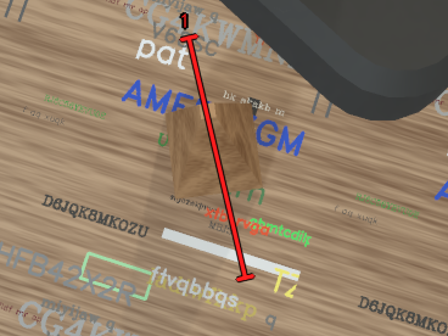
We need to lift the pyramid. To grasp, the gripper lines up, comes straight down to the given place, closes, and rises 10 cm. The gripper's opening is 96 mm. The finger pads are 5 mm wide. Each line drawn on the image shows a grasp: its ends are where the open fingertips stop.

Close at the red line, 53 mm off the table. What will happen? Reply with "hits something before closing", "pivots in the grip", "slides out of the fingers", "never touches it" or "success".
success
